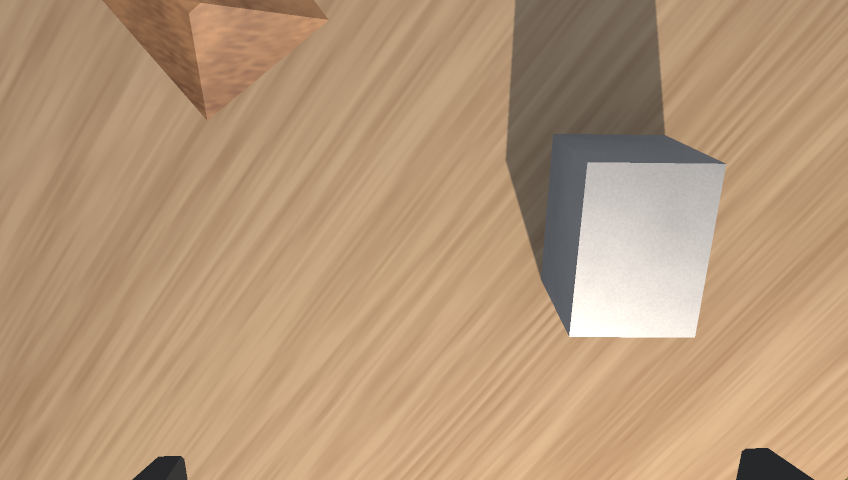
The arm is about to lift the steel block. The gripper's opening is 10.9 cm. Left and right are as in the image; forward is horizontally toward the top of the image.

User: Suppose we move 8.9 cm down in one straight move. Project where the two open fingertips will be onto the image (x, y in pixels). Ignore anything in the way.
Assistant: (278, 292) and (606, 289)

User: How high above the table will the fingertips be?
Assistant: 2.6 cm

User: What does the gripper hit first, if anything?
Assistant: The steel block
